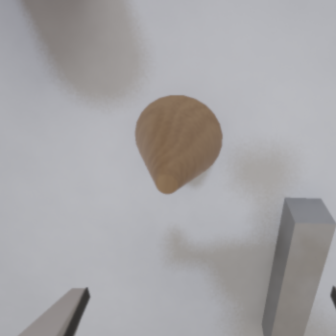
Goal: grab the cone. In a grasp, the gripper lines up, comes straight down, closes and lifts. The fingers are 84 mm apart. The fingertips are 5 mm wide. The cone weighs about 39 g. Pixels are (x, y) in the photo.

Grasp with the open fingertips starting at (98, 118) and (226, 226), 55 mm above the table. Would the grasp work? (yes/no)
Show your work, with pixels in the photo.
Way in: clear.
The fingers overlap it by 7 mm from their tips.
Width at the pads: 15 mm
Once gripped, the pads press on it about 20° from head-on.
Weight: about 39 g
Center of mass: (176, 150), 1 mm horizontally from the middle of where it's gripped
The pads can hold that.
Answer: yes
